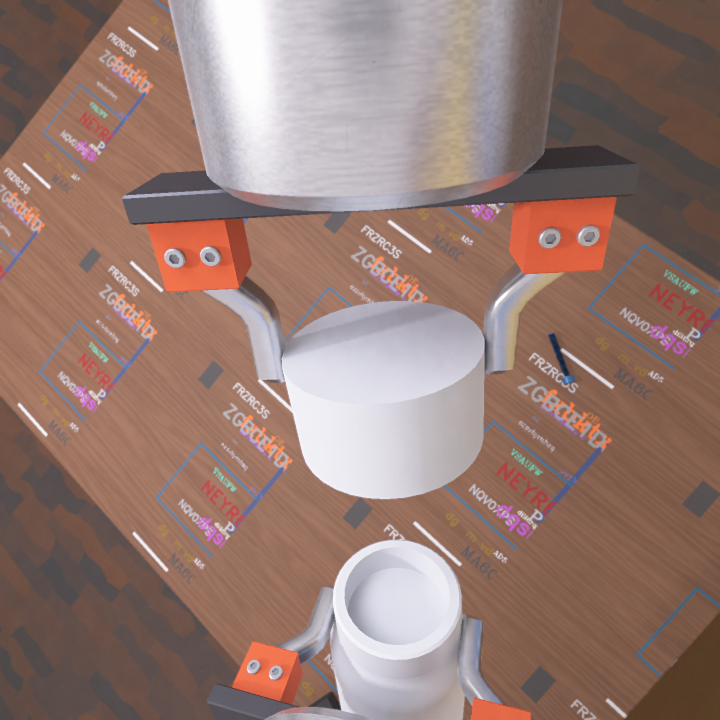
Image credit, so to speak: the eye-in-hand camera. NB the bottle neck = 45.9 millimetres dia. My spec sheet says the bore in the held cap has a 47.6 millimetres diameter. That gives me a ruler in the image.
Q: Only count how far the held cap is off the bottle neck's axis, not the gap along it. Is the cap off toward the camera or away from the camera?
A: away from the camera
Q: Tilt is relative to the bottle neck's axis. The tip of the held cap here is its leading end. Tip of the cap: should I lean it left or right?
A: Left.
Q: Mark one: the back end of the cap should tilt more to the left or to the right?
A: right
